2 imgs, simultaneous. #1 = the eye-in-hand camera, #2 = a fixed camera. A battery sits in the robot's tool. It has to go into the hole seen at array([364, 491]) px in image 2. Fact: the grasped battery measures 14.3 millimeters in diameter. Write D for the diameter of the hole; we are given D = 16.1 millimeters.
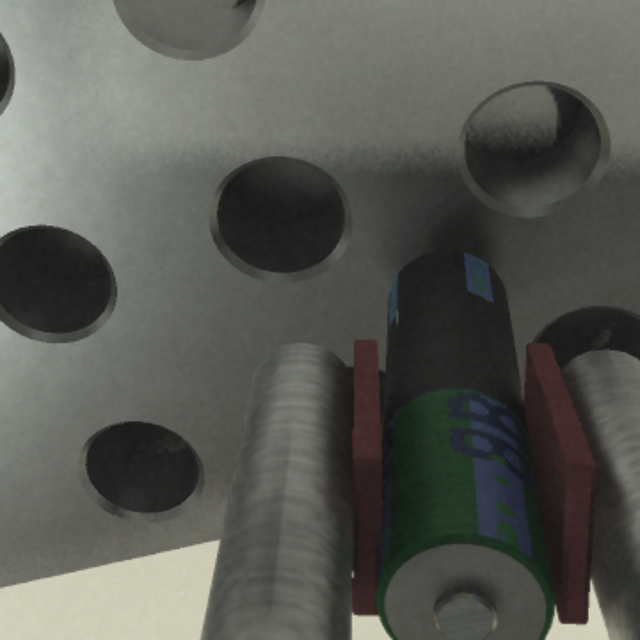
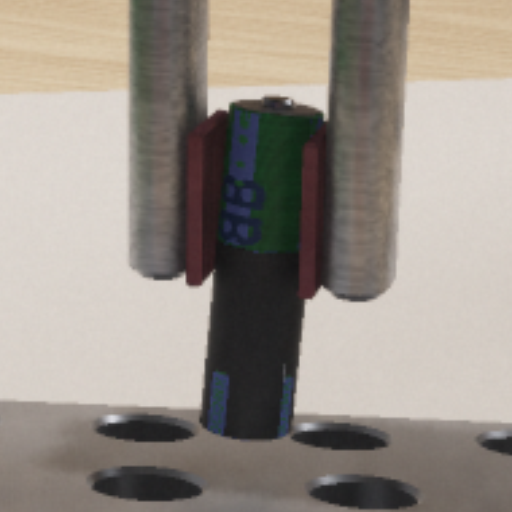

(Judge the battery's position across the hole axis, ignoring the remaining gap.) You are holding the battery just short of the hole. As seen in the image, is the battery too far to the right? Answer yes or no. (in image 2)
No
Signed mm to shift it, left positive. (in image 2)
-18.6 mm
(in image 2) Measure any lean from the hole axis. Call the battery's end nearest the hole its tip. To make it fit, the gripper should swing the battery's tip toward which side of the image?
Right
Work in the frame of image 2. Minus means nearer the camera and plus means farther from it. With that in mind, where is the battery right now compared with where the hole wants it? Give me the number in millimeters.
+11.7 mm
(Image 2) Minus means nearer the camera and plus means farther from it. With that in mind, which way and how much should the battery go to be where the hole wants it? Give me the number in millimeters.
-11.7 mm
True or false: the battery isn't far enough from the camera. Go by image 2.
False
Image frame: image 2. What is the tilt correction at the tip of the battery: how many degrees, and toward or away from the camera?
4° toward the camera
